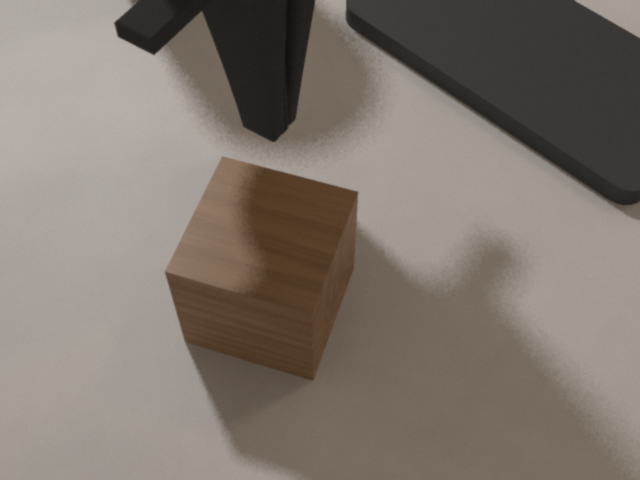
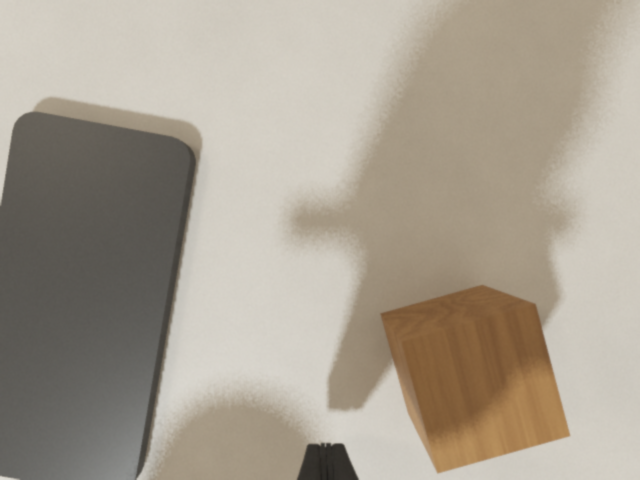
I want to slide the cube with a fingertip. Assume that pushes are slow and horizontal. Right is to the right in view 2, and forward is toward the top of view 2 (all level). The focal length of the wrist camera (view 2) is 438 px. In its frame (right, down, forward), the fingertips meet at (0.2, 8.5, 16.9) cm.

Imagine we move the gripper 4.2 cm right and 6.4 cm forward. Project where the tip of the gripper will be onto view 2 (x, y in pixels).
(436, 295)

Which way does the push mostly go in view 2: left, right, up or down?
up

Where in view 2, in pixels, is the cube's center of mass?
(462, 366)

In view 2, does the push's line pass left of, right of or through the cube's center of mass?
Left of it

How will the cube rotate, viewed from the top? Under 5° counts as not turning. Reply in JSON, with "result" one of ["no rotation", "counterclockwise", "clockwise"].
{"result": "clockwise"}
